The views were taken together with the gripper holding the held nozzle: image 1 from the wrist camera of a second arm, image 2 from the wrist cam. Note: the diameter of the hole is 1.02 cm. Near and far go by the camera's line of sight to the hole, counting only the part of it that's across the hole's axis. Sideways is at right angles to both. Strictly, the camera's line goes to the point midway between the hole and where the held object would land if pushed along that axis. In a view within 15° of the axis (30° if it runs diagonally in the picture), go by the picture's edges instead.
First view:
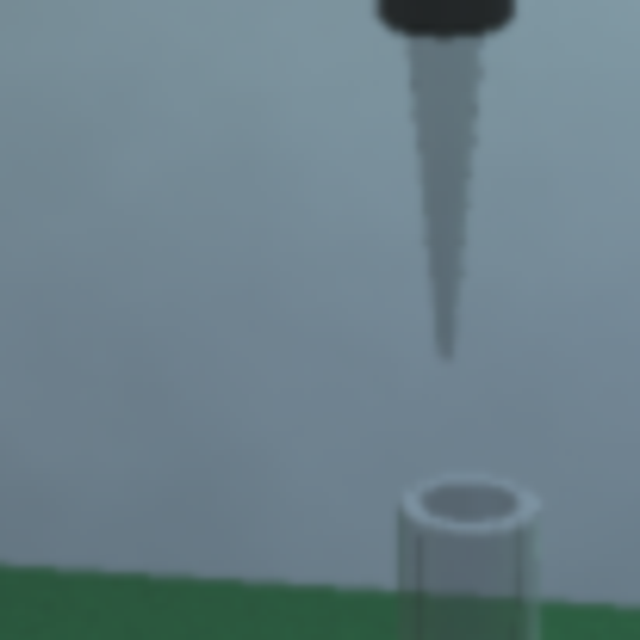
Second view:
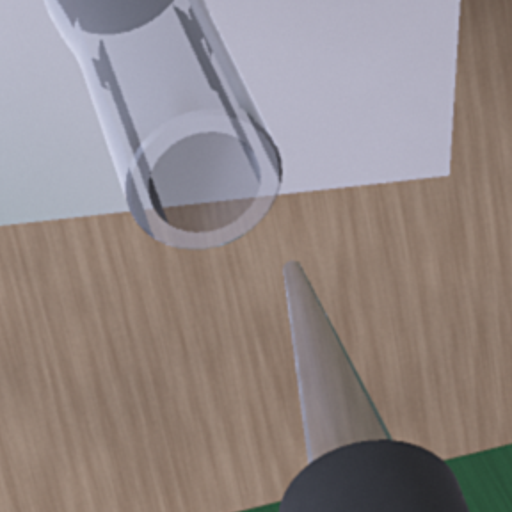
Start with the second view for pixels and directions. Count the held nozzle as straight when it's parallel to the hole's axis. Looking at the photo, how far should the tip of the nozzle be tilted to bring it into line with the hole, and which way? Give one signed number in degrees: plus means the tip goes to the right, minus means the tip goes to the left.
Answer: -4°
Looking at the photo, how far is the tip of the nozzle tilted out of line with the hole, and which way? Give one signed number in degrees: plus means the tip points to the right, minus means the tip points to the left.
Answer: 4°
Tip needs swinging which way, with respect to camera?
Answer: Away from the camera.
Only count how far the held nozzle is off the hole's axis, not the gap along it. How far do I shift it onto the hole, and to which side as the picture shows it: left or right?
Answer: 3.9 mm to the left
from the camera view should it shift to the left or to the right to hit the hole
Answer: to the left
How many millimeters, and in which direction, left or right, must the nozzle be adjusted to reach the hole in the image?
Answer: 3.9 mm, left
